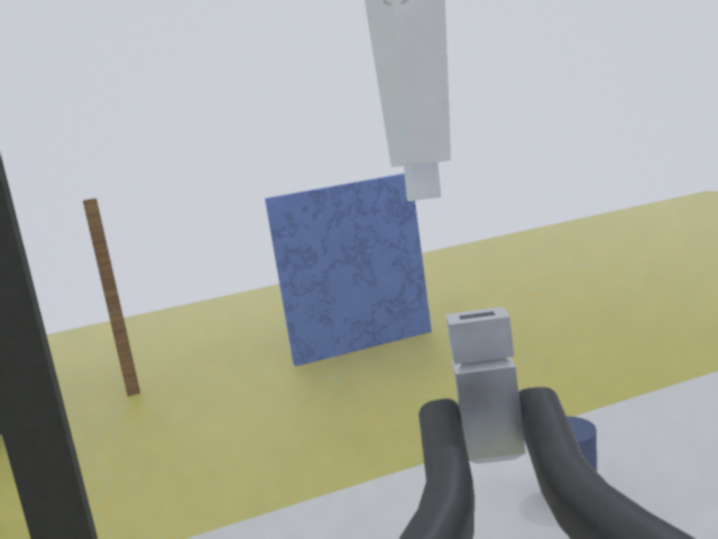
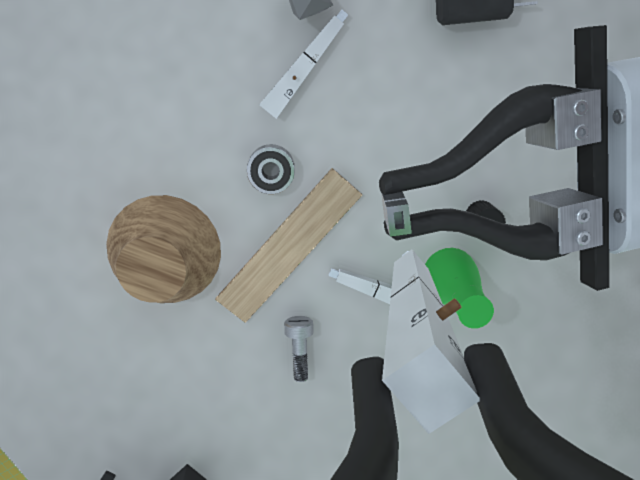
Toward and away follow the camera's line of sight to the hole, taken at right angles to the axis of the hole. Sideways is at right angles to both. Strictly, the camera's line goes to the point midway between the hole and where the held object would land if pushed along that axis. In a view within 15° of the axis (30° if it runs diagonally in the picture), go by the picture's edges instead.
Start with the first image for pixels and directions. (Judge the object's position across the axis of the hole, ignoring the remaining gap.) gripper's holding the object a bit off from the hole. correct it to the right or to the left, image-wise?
to the right
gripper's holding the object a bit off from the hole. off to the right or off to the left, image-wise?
to the left
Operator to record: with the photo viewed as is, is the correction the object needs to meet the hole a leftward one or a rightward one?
Rightward
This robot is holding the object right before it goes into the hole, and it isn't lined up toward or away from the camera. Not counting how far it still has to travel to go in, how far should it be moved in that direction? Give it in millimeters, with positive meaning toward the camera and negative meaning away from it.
-0.8 mm
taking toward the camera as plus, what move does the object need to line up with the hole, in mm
-0.8 mm
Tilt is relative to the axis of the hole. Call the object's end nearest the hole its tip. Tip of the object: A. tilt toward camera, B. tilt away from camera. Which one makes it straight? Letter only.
B
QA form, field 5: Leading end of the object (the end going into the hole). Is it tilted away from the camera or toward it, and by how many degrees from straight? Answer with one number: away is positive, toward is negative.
-4°
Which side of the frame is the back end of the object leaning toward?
Right
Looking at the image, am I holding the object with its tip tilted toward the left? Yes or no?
Yes
